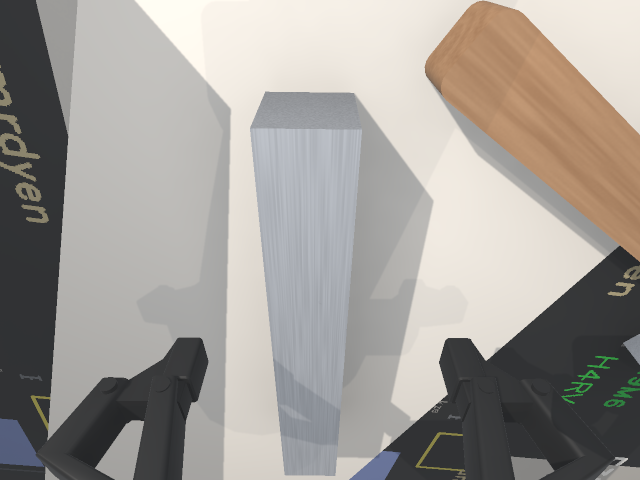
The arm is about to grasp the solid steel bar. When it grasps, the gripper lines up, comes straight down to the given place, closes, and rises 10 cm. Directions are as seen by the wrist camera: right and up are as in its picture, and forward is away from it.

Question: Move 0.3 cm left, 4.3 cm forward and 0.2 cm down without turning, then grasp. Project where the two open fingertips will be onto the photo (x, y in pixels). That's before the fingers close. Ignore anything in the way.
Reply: (227, 327) and (403, 327)

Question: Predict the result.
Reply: It's held firmly, and lifts cleanly.

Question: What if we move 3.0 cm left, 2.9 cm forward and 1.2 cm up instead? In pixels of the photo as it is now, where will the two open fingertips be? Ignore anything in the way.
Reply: (152, 300) and (344, 301)

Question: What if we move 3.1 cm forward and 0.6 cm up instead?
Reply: (228, 313) and (417, 313)

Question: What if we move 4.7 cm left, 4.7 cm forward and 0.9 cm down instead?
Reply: (133, 339) and (304, 339)

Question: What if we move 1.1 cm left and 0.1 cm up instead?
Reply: (173, 345) and (408, 346)

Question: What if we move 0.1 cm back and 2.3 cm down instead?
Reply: (205, 419) and (442, 421)

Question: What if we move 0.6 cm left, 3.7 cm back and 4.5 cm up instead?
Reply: (135, 199) and (466, 199)
